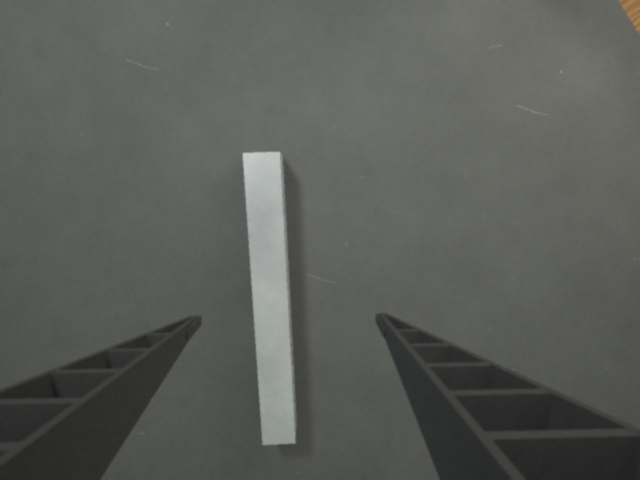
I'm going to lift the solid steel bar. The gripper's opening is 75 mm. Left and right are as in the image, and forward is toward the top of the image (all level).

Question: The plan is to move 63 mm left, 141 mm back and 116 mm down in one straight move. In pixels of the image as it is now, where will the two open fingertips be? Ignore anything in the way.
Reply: (175, 436) and (268, 434)

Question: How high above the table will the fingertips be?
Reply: 19 mm

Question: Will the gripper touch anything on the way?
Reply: Yes
